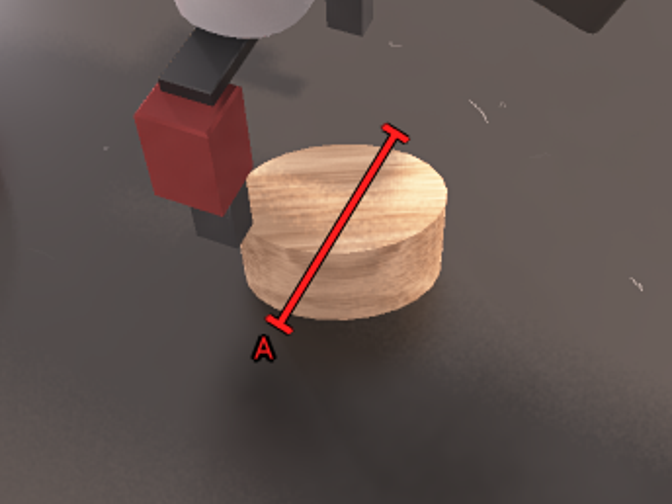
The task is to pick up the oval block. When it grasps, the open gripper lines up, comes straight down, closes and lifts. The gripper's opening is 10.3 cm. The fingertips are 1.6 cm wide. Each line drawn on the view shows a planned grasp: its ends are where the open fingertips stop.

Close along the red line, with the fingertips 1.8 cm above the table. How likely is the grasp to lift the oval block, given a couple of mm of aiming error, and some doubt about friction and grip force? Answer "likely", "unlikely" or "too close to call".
likely
